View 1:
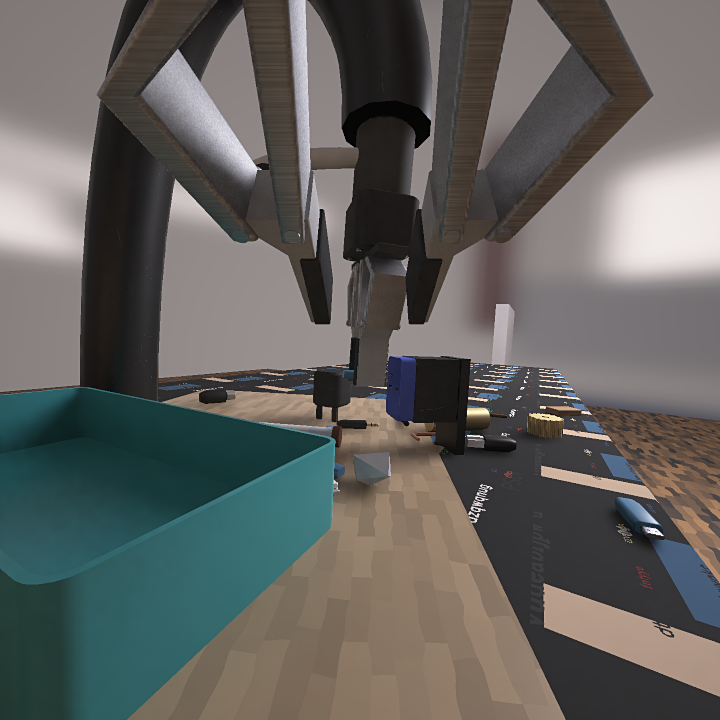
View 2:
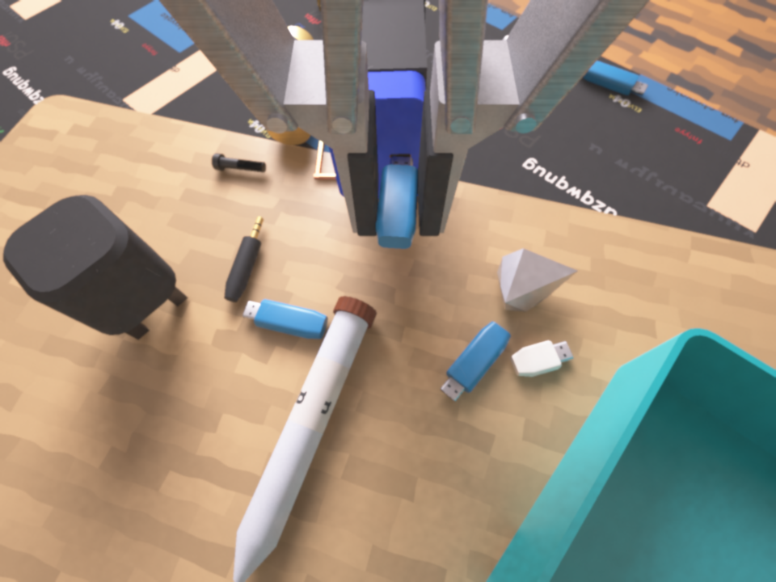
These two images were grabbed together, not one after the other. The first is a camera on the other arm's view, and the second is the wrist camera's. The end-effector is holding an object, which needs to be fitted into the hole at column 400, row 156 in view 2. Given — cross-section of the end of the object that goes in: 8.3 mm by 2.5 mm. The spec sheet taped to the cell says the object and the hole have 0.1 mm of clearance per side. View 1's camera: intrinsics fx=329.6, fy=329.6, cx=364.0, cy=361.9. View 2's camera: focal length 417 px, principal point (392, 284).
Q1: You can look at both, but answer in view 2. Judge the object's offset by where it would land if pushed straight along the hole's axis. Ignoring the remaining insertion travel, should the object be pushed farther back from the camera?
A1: Yes.

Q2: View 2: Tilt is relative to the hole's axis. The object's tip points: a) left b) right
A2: b

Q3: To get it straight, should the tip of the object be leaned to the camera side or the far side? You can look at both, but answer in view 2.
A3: Lean it 6° to the camera side.

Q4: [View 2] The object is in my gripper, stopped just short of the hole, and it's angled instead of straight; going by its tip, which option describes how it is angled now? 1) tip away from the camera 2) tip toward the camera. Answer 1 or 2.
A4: 1
